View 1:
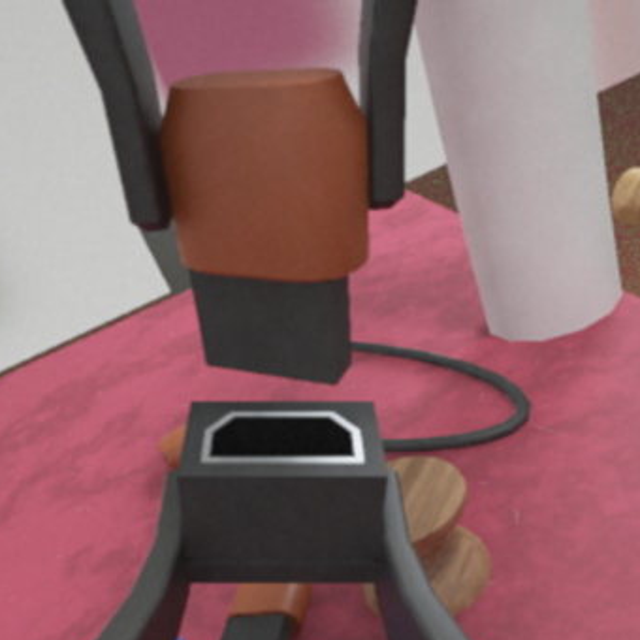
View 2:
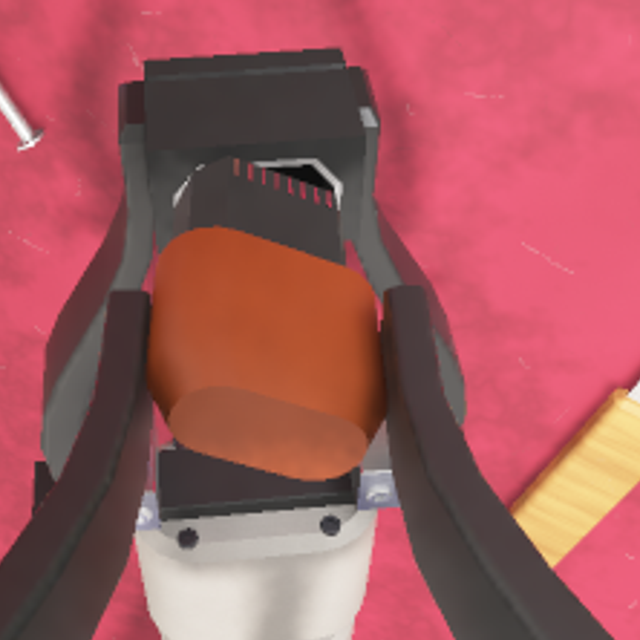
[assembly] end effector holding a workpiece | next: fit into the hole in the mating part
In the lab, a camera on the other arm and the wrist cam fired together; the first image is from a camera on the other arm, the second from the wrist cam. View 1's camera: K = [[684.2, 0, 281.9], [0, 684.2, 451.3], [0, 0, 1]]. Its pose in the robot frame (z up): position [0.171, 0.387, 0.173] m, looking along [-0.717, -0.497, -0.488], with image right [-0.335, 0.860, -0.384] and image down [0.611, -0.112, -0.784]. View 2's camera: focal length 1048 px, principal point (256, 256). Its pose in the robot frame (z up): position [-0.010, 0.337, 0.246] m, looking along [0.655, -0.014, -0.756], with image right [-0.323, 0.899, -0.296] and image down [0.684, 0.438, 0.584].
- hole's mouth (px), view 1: (282, 436)
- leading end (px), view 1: (283, 359)
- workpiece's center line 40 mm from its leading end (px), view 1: (255, 88)
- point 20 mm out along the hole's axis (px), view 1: (282, 326)
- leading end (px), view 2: (266, 203)
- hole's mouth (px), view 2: (258, 197)
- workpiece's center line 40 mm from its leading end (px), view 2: (268, 427)
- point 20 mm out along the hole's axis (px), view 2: (272, 289)
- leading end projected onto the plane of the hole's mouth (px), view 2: (258, 159)
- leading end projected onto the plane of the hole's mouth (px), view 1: (283, 410)
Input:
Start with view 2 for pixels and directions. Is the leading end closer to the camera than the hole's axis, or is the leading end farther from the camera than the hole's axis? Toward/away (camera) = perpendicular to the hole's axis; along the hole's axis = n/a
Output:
closer
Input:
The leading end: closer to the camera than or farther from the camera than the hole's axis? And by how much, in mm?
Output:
closer, 7.4 mm
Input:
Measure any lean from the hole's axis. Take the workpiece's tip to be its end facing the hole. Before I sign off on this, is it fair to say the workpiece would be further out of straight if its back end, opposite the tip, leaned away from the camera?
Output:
No
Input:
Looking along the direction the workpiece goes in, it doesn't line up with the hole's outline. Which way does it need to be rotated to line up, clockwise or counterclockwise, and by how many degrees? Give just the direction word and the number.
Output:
counterclockwise 24.9
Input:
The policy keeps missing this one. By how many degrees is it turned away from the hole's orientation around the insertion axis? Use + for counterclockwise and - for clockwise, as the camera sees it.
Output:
-24.9°
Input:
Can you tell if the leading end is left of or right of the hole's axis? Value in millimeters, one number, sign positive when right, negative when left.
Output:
1.0
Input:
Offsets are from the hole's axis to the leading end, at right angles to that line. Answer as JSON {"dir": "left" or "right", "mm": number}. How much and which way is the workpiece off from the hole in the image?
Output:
{"dir": "right", "mm": 1.0}
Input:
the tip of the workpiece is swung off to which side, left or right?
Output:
right
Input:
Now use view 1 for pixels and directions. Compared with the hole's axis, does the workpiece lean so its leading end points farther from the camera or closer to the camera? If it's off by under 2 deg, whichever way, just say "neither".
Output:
neither
